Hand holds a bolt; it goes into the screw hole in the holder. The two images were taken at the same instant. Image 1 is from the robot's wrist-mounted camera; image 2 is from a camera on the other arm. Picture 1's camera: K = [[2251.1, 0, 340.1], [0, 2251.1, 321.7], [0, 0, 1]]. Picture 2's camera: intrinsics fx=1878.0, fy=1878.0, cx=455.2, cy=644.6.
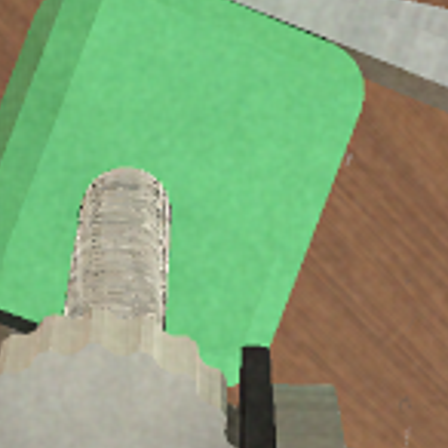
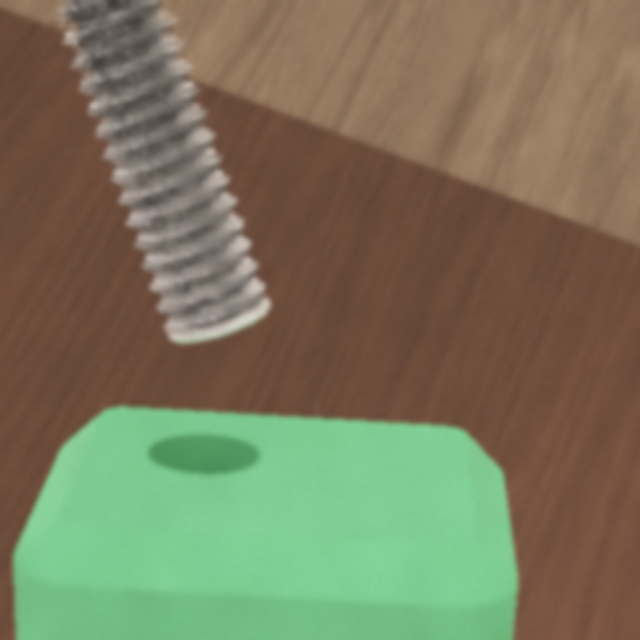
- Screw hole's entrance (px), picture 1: [123, 220]
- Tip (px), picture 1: [126, 207]
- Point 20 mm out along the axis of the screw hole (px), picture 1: [163, 228]
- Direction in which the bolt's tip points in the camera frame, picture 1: [-0.05, -0.38, 0.93]
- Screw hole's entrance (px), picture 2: [204, 453]
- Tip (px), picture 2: [220, 323]
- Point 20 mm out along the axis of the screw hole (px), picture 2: [209, 85]
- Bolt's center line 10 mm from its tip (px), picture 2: [158, 143]
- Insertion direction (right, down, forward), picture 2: [-0.07, 0.89, 0.44]
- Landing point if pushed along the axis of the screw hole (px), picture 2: [218, 448]
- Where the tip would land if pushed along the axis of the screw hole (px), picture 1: [113, 205]
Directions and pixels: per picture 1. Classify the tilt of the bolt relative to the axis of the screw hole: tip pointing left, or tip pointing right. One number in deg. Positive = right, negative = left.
9
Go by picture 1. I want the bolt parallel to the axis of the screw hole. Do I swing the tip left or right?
Left
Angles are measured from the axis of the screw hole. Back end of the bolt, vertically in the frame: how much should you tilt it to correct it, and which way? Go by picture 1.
18°, up
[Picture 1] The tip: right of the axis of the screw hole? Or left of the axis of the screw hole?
Left
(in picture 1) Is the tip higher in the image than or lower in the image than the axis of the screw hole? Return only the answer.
Higher
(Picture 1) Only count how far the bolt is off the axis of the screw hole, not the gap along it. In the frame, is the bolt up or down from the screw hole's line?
It's up from the line in the frame.
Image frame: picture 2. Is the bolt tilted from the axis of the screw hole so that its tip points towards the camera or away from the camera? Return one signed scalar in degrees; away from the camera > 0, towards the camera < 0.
-3
